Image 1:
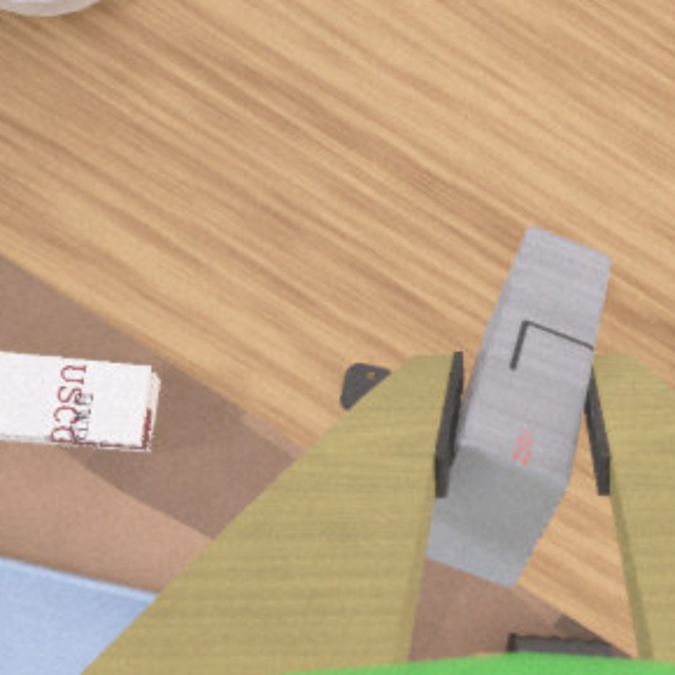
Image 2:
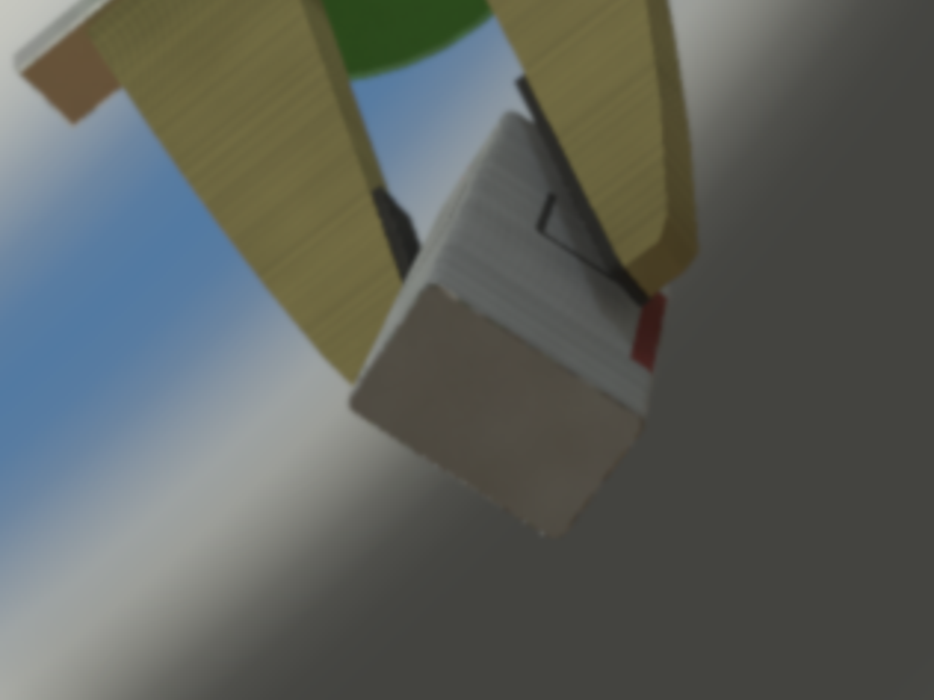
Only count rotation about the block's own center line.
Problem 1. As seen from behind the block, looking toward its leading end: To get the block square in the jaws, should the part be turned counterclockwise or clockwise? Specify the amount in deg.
19.6 deg counterclockwise
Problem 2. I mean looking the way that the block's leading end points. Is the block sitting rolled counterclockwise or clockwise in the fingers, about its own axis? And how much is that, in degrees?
19.6 deg clockwise
